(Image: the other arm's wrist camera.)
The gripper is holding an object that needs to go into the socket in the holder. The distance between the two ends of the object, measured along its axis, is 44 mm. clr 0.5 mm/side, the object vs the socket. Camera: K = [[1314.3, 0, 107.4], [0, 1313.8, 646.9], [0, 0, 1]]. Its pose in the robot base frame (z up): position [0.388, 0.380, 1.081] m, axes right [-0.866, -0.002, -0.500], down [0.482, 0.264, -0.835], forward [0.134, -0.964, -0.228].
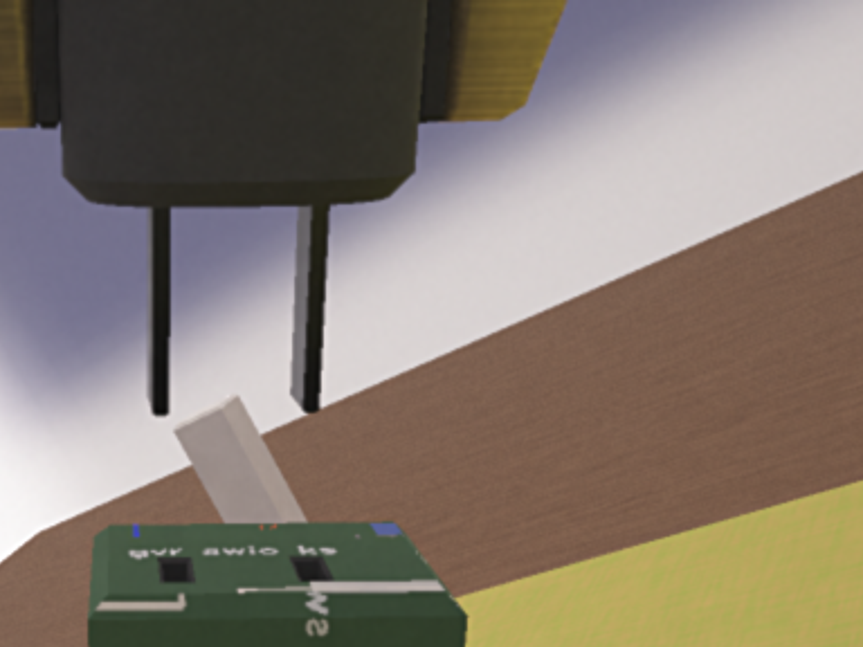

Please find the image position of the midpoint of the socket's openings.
[243, 569]

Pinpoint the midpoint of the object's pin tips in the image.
[231, 408]

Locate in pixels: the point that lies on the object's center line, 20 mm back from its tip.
[237, 162]

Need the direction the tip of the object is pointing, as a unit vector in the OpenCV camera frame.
[0.01, 0.92, 0.39]

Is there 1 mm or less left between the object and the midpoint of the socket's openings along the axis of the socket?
No

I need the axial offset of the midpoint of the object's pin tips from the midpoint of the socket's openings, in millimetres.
16.1 mm

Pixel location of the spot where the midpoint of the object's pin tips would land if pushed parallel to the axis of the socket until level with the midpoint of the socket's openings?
[228, 584]

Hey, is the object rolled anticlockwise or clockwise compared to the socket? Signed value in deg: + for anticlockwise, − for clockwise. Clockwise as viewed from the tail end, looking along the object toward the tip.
2.5

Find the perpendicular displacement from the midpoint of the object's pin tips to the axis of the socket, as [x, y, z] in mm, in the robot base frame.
[-1.8, -4.7, -0.5]

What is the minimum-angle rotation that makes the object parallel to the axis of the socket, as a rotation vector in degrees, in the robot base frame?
[2, 0, 1]

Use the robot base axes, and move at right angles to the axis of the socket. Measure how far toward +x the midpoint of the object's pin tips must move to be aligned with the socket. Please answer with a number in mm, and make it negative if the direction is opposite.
-1.8

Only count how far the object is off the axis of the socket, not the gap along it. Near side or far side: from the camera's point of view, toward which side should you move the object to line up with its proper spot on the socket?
Far side

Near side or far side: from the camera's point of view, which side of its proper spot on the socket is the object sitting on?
Near side

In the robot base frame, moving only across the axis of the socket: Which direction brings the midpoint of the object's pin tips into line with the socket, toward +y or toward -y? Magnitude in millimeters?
-y, 4.7 mm

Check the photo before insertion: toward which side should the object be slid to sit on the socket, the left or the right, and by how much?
The right, 1.4 mm

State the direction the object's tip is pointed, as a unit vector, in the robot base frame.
[0.48, -0.13, -0.87]

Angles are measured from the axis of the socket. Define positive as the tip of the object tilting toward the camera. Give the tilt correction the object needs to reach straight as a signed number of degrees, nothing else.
2.4

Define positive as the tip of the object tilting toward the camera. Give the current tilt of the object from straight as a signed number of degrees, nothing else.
-2.4
